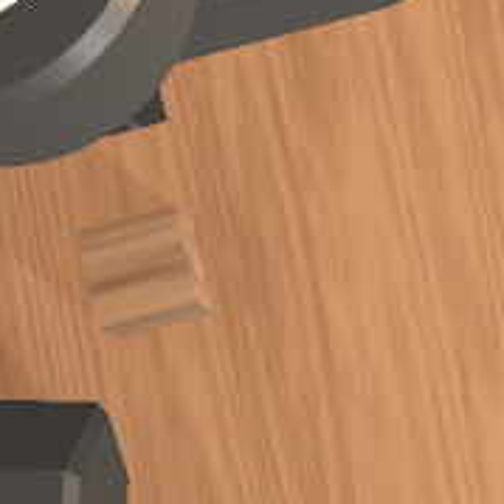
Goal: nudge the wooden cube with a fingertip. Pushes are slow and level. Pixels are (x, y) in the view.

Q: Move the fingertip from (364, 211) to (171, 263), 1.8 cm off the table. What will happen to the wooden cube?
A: It slides along with almost no turn.
